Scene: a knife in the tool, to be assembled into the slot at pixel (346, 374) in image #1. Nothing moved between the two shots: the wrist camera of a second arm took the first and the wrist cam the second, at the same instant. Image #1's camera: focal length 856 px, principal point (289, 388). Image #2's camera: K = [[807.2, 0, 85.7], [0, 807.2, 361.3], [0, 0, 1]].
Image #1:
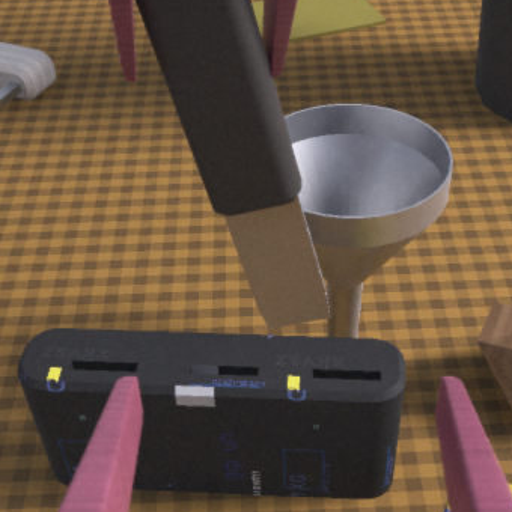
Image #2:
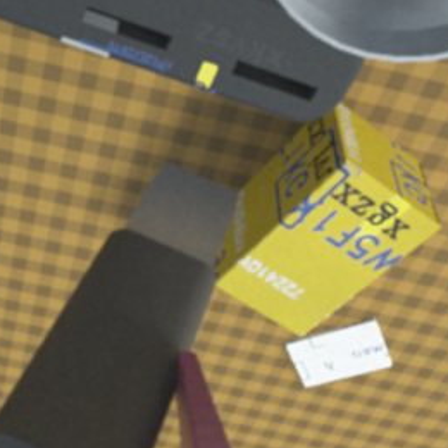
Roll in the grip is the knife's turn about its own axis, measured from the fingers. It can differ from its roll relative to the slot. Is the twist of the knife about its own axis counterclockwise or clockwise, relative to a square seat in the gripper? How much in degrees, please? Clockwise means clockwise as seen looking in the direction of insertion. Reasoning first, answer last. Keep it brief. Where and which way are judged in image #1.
Across its tip, its midline runs from (269, 328) to (330, 317)
Square in the fingers, that would run from (269, 333) to (328, 311)
So it's rolled about 17° clockwise
=> 17 deg clockwise
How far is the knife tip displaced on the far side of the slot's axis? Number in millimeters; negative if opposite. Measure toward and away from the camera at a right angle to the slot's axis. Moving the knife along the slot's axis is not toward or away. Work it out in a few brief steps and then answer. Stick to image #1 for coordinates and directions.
Image #1: tip at (299, 322), slot at (346, 374)
Image #2: tip at (202, 179), slot at (274, 81)
Let g be the gap along the axis, d the offset away from image #1's camera, and s the offset to the right in image #1
s ≈ -12.5 mm
In image #1 it looks 12.0 mm out along the axis: 0.68 g + 0.73 d + 0.03 s = 12.0
In image #2 it looks 15.8 mm out along the axis: 0.46 g - 0.75 d + 0.46 s = 15.8
Solving: g = 29.6 mm, d = -10.6 mm
=> -10.6
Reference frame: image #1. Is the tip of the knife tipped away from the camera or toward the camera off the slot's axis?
toward
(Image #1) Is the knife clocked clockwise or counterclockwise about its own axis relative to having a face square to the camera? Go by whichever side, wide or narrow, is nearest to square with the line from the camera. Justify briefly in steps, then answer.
Across its tip, its midline runs from (269, 328) to (330, 317)
Square to the camera, that would run from (269, 332) to (329, 312)
So it's rolled about 13° clockwise
=> clockwise
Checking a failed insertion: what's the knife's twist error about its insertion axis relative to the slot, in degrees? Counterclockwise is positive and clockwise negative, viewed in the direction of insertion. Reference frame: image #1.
2°
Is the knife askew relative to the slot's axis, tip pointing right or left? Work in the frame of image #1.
right
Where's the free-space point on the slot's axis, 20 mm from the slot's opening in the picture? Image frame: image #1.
(349, 321)
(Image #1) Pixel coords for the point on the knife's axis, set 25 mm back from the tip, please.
(271, 238)
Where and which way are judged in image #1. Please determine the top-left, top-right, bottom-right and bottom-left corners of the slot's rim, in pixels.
(312, 369), (381, 371), (381, 380), (311, 378)
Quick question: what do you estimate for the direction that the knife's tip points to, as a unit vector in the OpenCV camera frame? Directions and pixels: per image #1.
[0.26, 0.71, 0.66]
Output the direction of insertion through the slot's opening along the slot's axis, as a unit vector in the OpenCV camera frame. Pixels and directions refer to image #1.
[0.01, 0.67, 0.74]
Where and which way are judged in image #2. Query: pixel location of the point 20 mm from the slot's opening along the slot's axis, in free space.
(280, 129)
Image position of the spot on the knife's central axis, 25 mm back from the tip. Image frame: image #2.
(173, 238)
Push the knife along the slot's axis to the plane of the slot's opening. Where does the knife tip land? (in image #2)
(202, 105)
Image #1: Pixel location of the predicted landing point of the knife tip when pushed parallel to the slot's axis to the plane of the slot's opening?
(300, 402)
